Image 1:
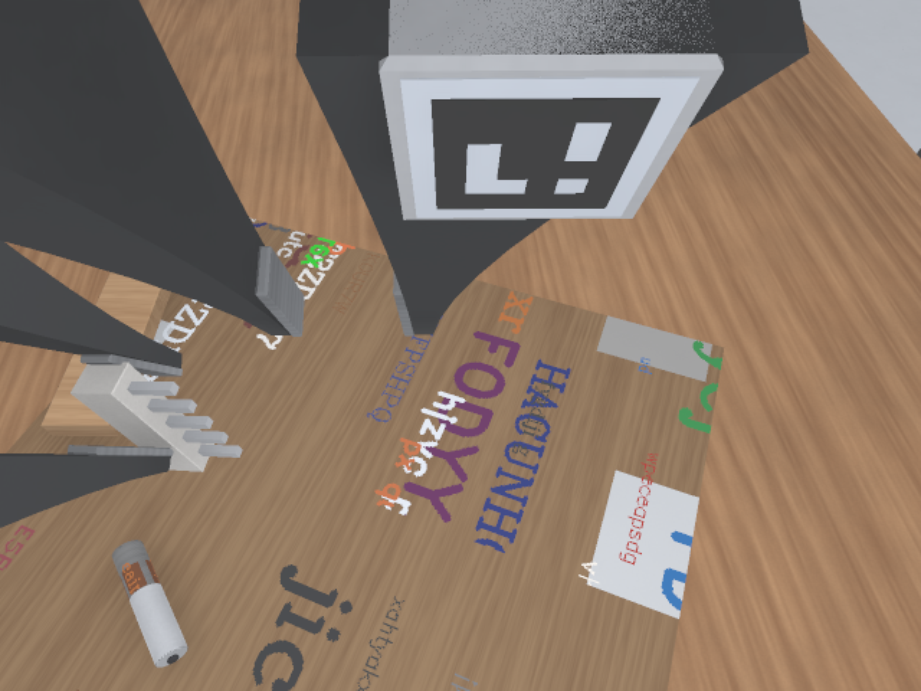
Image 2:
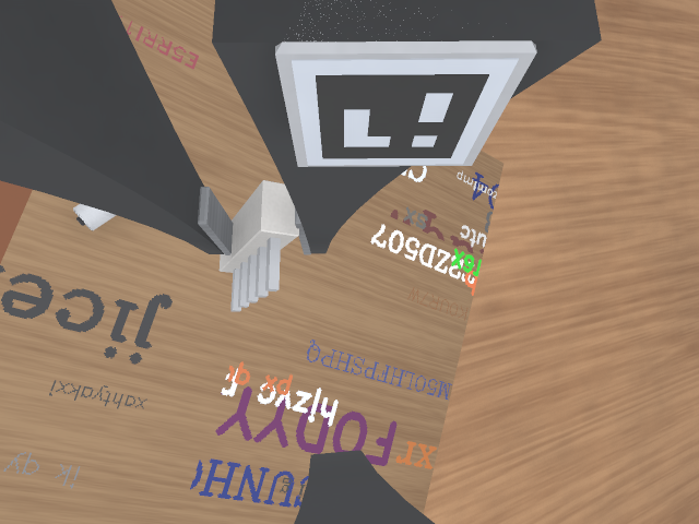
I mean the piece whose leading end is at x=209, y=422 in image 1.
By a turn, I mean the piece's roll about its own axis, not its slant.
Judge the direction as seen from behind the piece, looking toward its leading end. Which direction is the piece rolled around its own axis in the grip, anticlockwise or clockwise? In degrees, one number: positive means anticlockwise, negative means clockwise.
26.6
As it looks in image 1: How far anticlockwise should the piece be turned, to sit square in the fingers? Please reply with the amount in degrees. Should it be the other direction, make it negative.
26.6
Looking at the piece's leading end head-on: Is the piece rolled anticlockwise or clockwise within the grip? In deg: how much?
Clockwise, 26.6°
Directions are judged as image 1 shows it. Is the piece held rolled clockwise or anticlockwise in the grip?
Clockwise
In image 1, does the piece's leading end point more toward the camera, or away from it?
Toward
